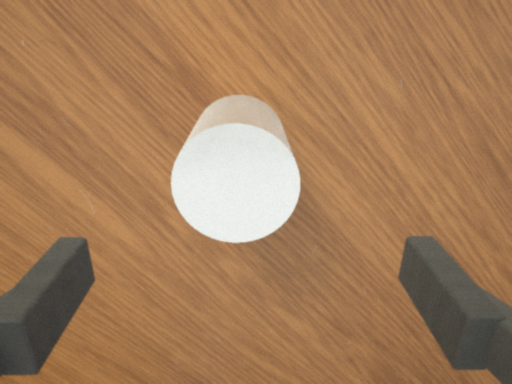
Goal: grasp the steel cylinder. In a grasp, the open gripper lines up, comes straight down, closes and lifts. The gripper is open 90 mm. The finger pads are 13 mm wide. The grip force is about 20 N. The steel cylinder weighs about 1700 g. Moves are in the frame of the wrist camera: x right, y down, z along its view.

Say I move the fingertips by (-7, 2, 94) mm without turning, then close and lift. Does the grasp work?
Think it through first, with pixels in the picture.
Open fingertips: (157, 230) and (321, 230)
Their height above the table: 60 mm
Way in: clear.
The fingers overlap it by 19 mm from their tips.
They meet a corner or a slope.
That's too steep for friction to hold.
Answer: No

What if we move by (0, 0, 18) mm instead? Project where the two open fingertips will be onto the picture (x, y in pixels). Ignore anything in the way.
(115, 249) and (380, 248)

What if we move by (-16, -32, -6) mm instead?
(24, 144) and (352, 145)
